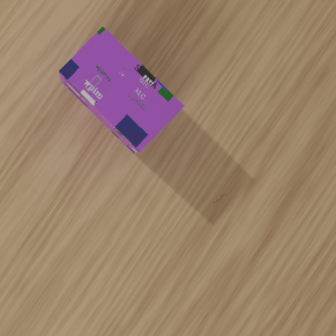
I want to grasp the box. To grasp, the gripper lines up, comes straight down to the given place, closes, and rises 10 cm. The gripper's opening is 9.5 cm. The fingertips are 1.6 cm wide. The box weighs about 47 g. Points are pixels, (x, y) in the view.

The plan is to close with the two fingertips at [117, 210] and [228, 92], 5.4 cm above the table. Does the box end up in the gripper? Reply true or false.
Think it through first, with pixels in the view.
Way in: clear.
Between the pads: nothing. They close 0.7 cm to the side of it.
Answer: false
